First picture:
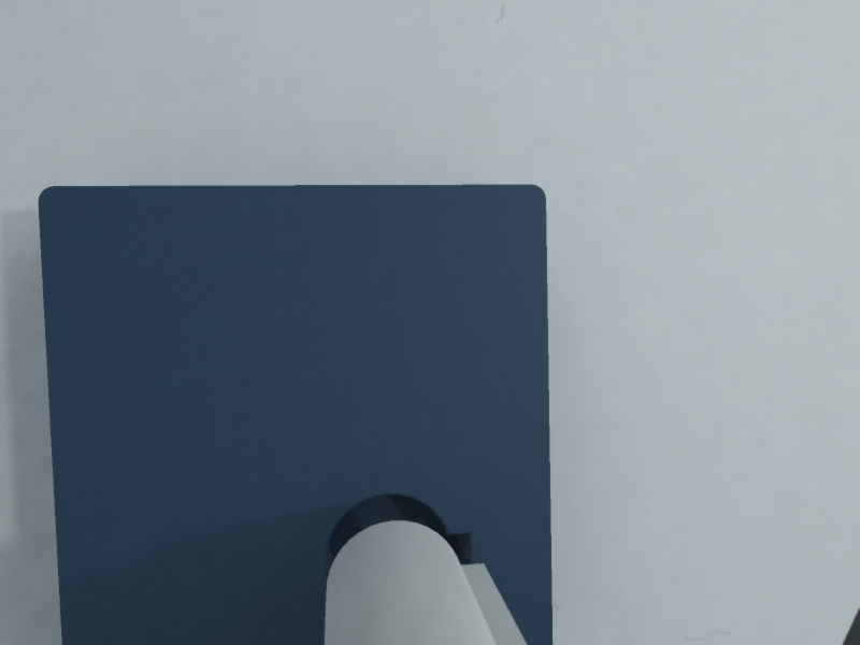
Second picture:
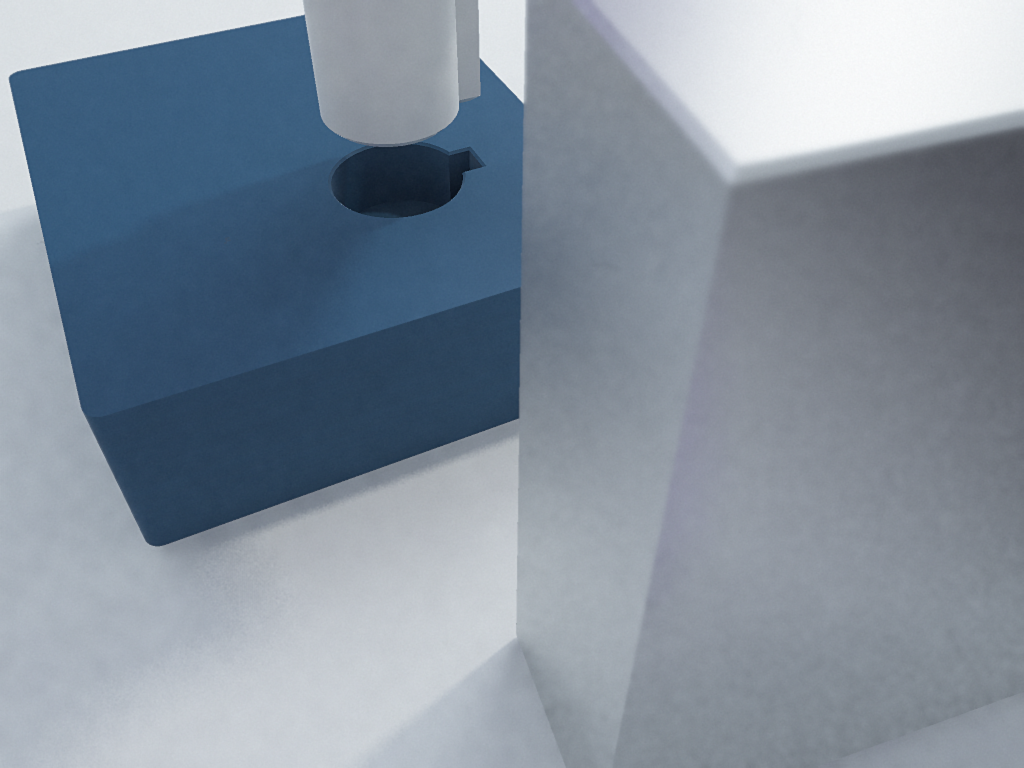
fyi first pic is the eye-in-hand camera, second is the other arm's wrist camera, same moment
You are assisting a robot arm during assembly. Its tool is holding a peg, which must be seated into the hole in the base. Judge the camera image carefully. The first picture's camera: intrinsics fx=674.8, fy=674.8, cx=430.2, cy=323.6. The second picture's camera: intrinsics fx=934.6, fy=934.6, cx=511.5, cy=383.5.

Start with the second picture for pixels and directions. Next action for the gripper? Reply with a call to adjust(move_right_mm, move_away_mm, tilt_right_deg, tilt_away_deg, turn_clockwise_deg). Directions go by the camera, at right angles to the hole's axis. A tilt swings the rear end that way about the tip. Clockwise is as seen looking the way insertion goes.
adjust(0.0, -0.1, 0, 0, 0)
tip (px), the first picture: (394, 584)
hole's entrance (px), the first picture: (389, 556)
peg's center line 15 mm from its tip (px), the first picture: (404, 633)
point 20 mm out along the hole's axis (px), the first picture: (399, 611)
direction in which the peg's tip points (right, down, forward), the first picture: [-0.14, -0.05, 0.99]
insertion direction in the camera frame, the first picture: [-0.14, -0.05, 0.99]
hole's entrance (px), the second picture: (397, 177)
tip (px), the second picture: (390, 113)
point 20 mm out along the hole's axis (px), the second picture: (385, 60)
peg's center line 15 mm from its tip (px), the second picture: (381, 18)
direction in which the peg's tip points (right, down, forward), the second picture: [-0.01, 0.69, 0.72]
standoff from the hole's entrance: 11.3 mm
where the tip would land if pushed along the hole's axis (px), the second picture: (396, 176)
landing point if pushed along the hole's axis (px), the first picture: (389, 556)
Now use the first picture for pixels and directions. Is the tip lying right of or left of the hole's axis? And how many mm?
0.0 mm
